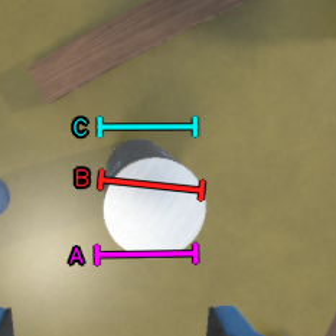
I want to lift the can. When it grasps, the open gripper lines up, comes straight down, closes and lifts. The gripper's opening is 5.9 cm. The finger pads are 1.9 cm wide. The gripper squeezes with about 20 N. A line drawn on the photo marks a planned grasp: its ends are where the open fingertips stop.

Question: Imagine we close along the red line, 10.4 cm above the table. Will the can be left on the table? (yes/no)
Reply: no
